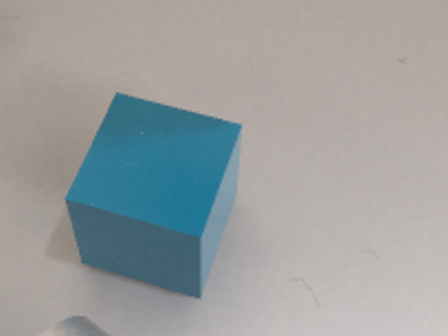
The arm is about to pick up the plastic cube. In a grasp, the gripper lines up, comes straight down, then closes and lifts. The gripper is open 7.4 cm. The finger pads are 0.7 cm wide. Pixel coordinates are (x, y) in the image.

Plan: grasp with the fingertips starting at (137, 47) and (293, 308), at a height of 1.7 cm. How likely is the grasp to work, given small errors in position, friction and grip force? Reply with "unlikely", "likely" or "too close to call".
unlikely
